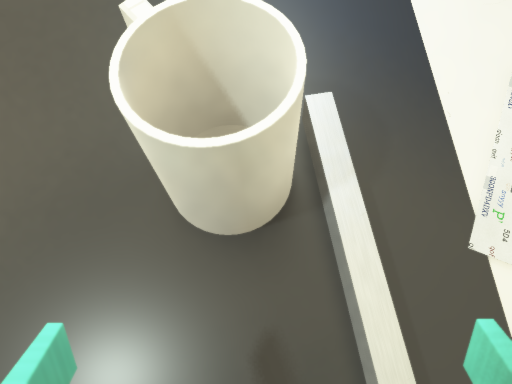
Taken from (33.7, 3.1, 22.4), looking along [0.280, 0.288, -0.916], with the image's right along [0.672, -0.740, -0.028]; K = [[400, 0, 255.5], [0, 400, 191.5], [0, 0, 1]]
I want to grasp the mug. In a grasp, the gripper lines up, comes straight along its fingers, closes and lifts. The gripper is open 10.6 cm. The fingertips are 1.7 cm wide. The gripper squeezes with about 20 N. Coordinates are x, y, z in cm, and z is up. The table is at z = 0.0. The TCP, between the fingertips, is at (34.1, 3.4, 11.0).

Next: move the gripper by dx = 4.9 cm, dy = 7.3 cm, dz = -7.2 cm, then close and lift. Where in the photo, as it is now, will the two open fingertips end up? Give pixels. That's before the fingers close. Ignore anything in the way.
(122, 177) and (327, 173)

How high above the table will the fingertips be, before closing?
3.9 cm

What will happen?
It's held firmly, and lifts cleanly.

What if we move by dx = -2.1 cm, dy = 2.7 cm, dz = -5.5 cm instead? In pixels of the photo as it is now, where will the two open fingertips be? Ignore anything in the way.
(48, 346) and (314, 343)

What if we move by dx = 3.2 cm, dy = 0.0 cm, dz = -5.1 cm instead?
(190, 289) and (452, 286)

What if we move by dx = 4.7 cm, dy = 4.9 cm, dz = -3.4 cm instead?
(127, 175) and (385, 171)

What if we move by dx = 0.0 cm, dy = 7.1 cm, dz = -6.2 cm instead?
(38, 242) and (267, 239)
